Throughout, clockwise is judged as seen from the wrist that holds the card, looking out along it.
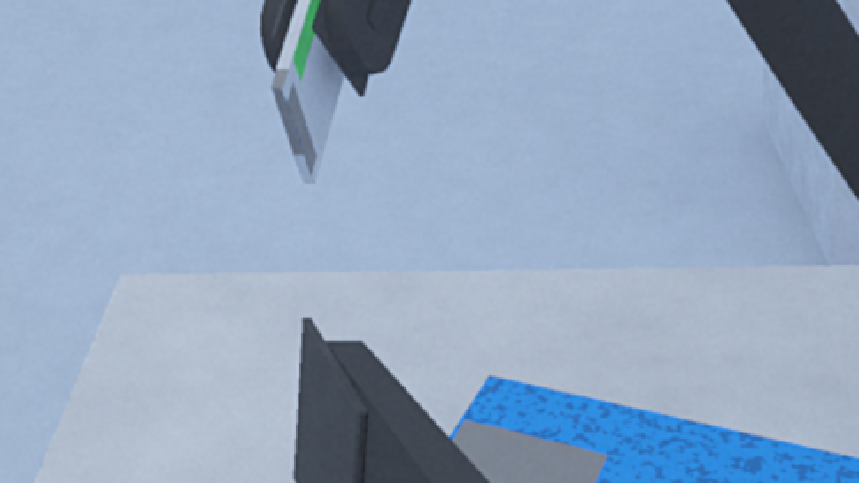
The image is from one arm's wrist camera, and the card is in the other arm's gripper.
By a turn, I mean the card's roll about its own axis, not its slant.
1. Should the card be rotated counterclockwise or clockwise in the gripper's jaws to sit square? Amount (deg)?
17 degrees clockwise
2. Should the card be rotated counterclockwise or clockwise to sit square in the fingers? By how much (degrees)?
17 degrees clockwise
